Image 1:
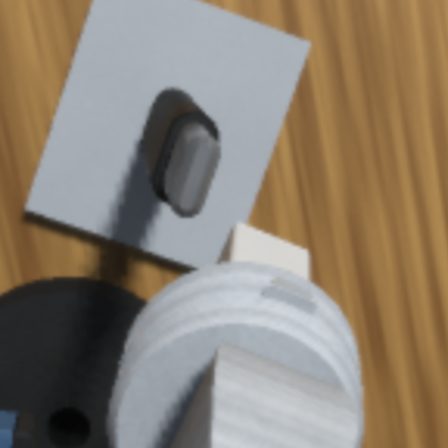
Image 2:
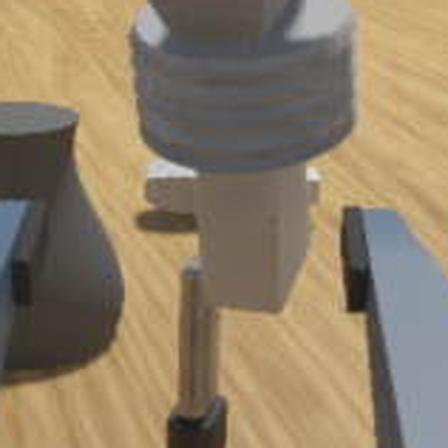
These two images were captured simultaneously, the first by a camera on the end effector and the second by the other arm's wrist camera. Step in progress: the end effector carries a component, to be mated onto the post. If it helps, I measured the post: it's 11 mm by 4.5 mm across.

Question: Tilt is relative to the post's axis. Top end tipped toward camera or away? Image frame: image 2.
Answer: toward
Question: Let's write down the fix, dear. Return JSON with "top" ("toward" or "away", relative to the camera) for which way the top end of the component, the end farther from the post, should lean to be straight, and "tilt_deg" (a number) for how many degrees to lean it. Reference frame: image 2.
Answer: {"top": "away", "tilt_deg": 14}
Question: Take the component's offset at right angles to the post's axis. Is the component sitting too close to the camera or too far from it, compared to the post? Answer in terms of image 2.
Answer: Too close
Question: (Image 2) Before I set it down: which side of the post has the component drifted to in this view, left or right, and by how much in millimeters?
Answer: Right, 7.9 millimeters
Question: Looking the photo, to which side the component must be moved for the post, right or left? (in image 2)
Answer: Left
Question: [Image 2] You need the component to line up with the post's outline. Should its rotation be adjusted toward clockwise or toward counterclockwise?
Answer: It should be adjusted toward counterclockwise.
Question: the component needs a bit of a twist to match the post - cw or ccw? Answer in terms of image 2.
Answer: ccw
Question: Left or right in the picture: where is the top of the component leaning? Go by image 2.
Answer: Left
